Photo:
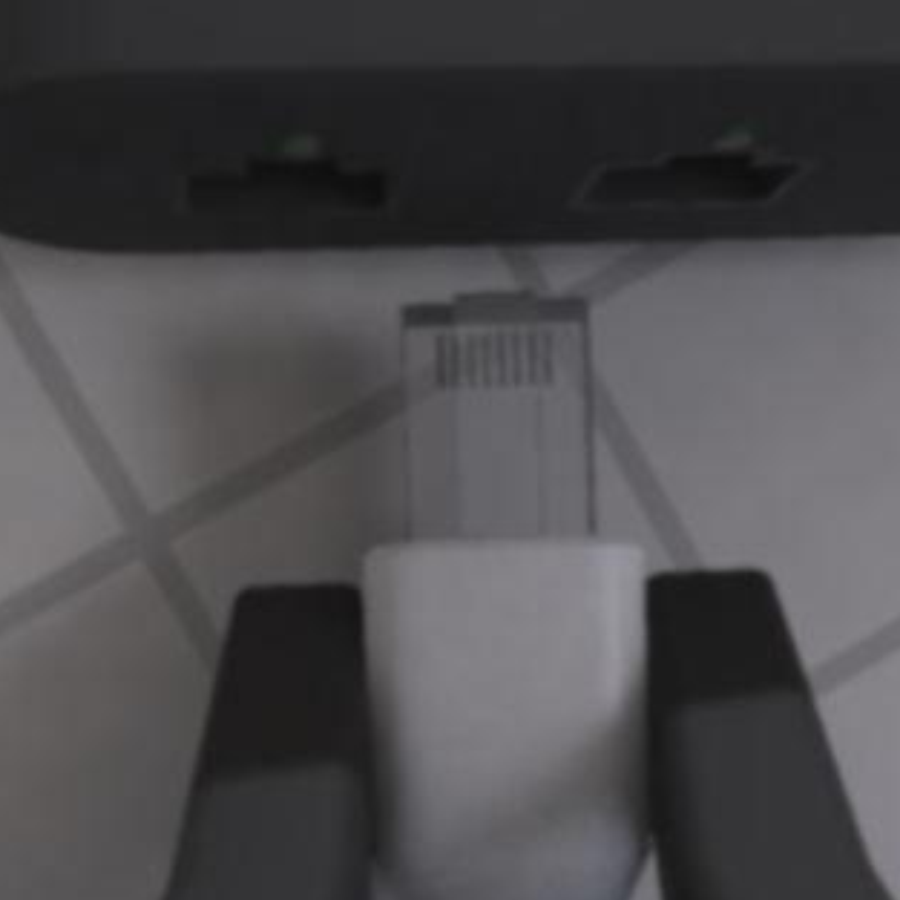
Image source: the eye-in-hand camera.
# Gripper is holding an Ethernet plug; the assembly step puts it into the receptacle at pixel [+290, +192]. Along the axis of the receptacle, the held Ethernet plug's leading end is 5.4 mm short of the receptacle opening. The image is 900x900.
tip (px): [493, 313]
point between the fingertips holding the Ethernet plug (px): [503, 642]
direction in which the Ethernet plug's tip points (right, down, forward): [-0.03, -1.00, 0.00]
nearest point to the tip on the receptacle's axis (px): [296, 286]
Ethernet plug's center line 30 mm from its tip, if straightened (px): [523, 785]
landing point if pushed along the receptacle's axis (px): [488, 227]
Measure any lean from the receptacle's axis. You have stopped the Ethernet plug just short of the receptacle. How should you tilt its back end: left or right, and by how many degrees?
Right, 1.8°
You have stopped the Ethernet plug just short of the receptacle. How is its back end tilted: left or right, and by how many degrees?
Left, 1.8°
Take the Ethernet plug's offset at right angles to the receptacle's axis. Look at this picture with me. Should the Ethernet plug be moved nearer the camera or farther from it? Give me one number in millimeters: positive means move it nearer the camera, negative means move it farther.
+9.5 mm
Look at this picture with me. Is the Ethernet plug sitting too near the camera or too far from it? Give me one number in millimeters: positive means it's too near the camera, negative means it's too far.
-9.5 mm
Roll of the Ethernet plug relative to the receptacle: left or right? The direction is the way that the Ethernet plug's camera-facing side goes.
left
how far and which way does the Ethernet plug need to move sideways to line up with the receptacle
11.8 mm left
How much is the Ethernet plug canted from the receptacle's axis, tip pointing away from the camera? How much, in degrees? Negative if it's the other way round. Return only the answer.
0.3
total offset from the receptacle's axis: 0.0151 m
